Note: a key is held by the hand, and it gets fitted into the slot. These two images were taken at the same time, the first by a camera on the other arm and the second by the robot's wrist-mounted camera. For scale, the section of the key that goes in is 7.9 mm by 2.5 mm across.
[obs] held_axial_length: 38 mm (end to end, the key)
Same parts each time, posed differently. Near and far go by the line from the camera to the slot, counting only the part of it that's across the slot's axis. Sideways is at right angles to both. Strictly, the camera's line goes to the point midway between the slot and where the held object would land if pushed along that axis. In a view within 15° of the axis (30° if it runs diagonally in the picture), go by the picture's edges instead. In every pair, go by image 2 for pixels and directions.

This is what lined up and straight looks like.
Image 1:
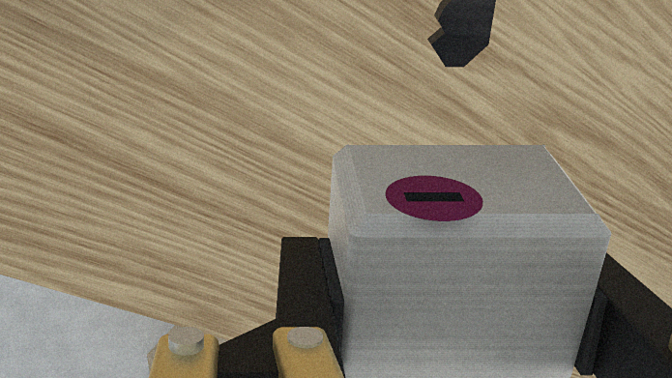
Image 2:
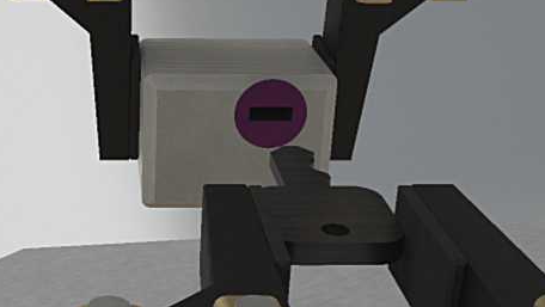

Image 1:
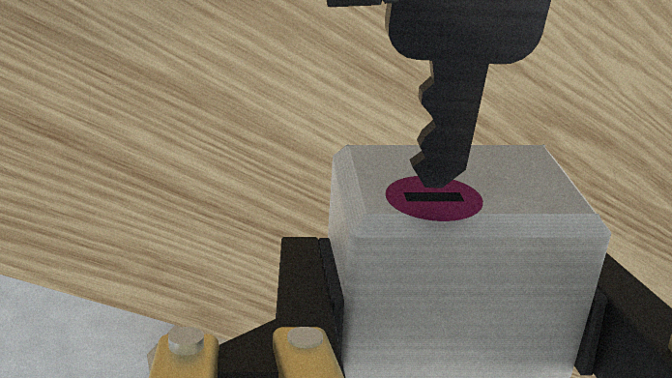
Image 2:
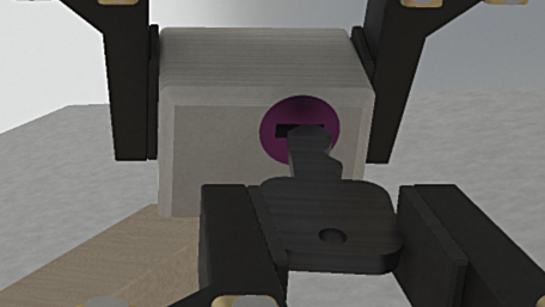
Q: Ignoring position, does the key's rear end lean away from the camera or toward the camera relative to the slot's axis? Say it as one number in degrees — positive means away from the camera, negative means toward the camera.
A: -1
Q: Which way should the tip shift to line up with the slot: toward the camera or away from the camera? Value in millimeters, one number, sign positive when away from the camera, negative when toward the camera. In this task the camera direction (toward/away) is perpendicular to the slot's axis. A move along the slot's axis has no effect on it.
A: 1.4
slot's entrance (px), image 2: [299, 131]
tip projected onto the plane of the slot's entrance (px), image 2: [306, 121]
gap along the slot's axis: 3.2 mm

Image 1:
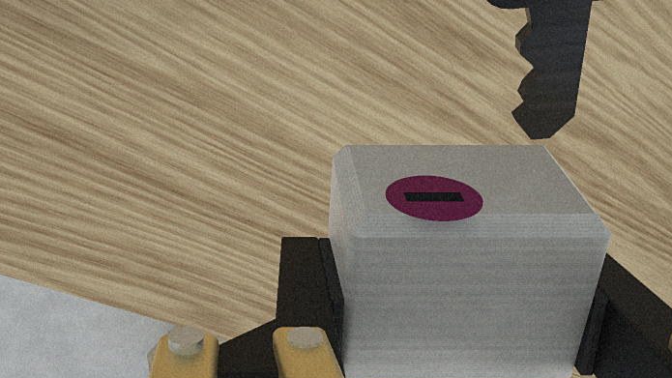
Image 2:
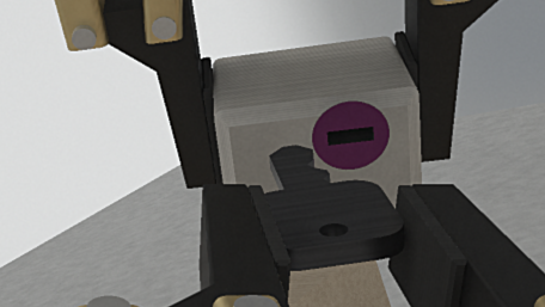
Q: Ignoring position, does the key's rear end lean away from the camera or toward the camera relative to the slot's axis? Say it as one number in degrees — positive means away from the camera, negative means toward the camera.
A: -4
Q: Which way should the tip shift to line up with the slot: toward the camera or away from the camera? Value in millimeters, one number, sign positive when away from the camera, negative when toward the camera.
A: 5.7
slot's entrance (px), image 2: [350, 135]
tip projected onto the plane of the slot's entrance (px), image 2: [284, 123]
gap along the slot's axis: 11.7 mm

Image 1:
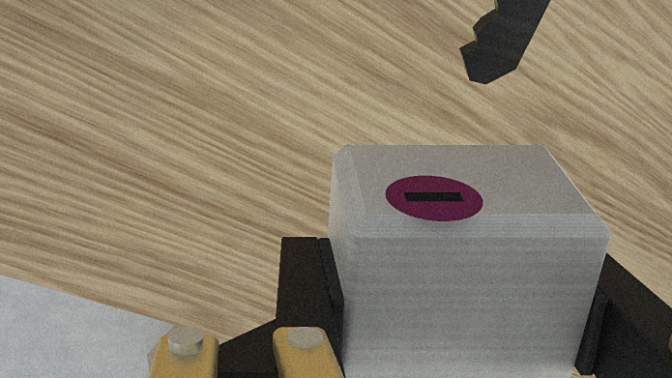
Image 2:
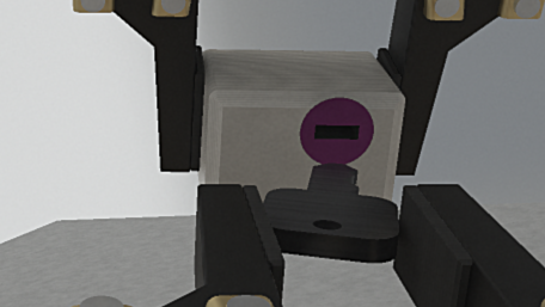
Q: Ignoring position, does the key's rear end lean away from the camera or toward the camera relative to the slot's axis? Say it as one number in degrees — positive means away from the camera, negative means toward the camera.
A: -13
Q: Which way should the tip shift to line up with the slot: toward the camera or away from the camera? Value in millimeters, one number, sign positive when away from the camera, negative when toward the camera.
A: 1.7
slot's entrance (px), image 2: [336, 132]
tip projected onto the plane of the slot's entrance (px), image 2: [319, 131]
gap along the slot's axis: 18.0 mm

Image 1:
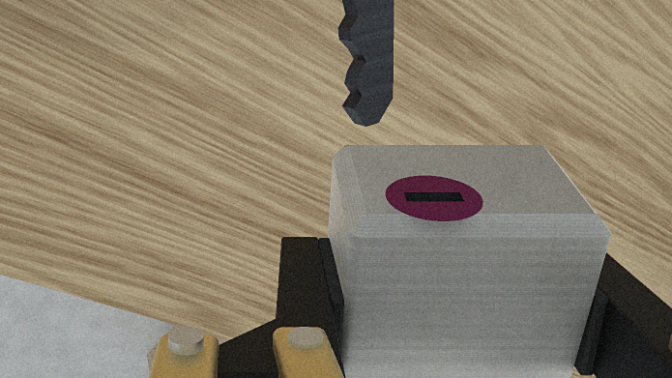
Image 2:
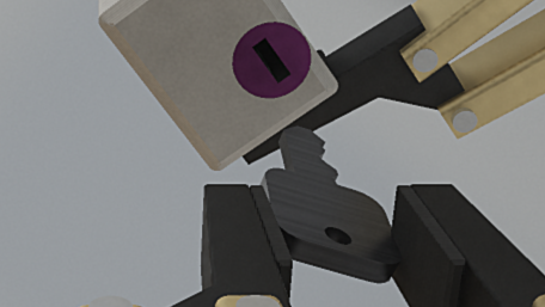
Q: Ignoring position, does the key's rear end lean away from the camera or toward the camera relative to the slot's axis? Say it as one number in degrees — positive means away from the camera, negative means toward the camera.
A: 4
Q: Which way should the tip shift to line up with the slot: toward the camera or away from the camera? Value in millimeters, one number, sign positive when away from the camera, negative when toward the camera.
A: -10.5
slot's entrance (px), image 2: [271, 60]
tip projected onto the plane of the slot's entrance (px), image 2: [289, 114]
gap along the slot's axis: 10.3 mm

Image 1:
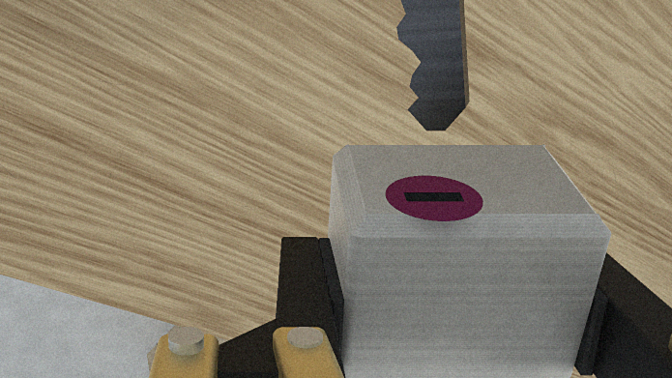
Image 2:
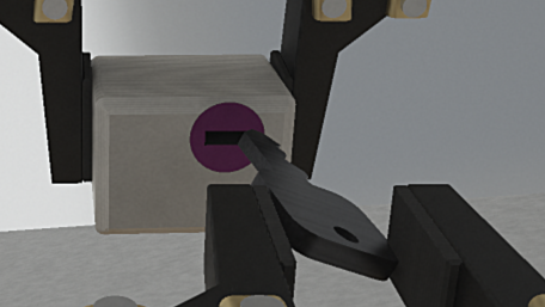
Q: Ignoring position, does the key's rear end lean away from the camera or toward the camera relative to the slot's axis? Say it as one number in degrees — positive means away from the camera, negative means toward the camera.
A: 9
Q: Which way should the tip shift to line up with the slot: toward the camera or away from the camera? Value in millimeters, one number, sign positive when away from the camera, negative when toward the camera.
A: 3.8
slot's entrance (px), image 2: [227, 137]
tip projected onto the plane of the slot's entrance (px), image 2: [240, 110]
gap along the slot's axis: 13.2 mm
